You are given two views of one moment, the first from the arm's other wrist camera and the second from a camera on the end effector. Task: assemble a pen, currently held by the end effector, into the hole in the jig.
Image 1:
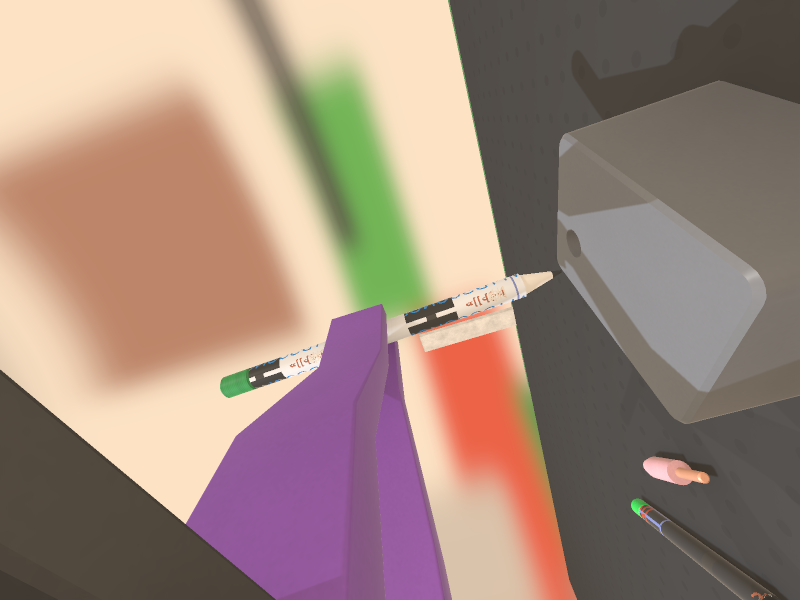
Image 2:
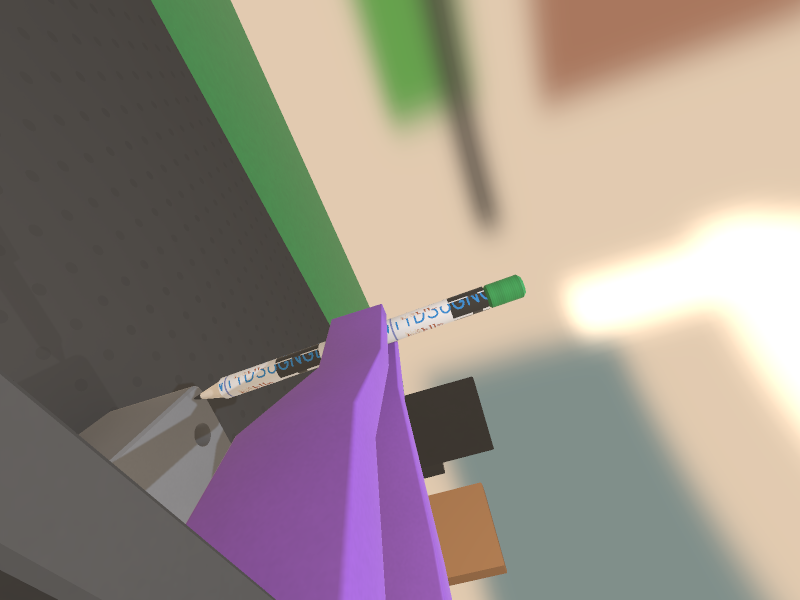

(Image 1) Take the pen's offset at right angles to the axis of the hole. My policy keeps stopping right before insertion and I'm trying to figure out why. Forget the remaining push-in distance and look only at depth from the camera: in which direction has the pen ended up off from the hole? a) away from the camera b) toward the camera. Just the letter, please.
a

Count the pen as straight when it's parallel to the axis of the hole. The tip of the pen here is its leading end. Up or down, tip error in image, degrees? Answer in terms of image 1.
Up 2.2°

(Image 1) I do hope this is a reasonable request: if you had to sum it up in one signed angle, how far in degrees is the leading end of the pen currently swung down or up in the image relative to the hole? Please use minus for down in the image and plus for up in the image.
+2.2°

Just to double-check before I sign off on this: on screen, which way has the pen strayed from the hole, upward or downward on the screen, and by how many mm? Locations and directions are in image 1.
Downward, 7 mm

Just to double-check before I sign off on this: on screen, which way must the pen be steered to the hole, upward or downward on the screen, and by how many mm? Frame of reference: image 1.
Upward, 7 mm
